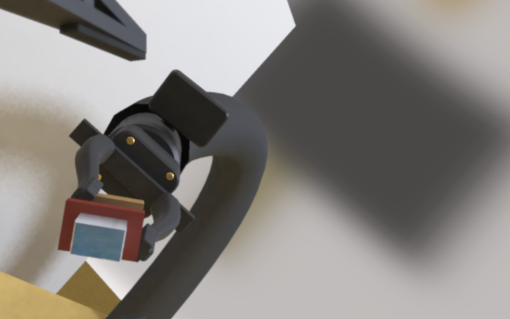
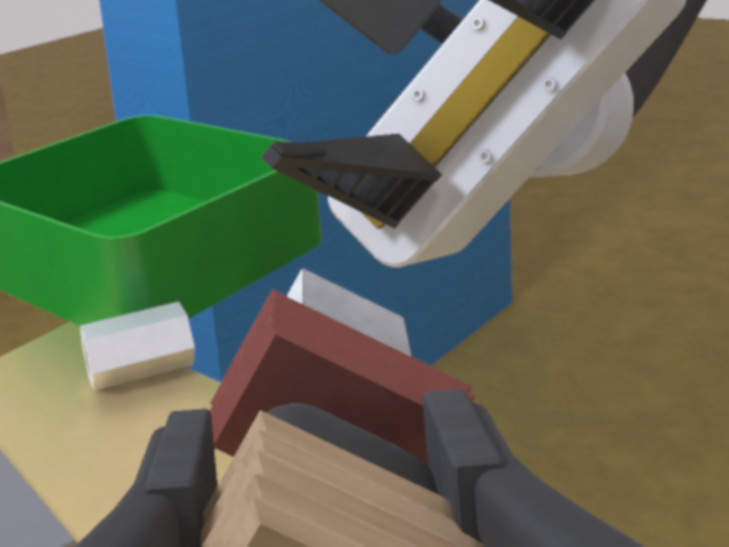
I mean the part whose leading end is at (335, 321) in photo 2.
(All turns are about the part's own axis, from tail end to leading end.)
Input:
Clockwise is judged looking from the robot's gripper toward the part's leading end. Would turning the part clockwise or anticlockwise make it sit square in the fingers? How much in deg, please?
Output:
31.9° anticlockwise
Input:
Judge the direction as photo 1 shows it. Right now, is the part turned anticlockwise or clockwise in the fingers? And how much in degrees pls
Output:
31.9° anticlockwise
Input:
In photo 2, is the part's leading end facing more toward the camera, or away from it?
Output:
Away
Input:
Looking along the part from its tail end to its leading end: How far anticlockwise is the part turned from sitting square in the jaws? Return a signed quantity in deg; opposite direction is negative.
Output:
-31.9
